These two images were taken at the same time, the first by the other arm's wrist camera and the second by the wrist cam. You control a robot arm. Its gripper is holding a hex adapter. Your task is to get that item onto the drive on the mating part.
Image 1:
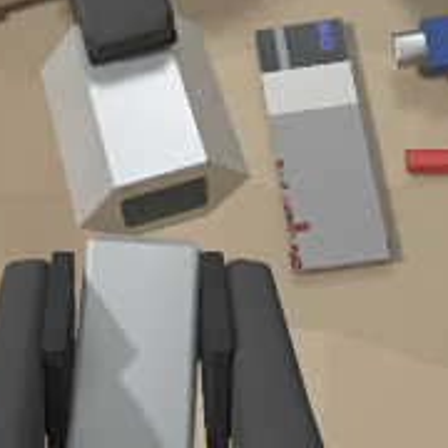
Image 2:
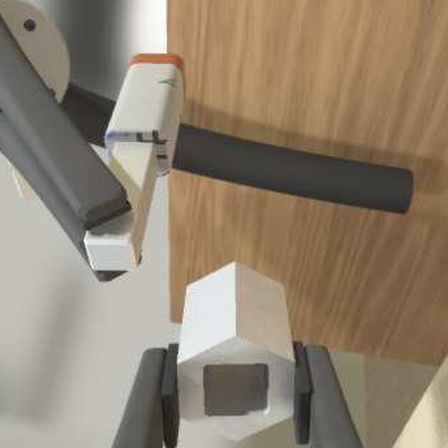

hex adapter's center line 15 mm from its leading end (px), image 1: [138, 111]
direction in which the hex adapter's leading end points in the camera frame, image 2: [-0.02, -0.33, 0.94]
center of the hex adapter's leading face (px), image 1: [165, 203]
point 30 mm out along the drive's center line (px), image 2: [81, 364]
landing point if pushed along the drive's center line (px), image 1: [159, 308]
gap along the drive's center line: 14.7 mm
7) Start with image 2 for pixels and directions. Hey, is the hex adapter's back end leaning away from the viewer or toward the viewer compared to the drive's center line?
toward
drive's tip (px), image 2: [110, 257]
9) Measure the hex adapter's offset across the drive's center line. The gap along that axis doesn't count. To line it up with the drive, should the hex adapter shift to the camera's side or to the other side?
the other side
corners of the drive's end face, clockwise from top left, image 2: [86, 244], [127, 245], [132, 270], [93, 270]
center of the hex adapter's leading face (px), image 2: [235, 308]
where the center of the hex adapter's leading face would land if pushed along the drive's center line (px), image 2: [237, 260]
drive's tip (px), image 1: [146, 248]
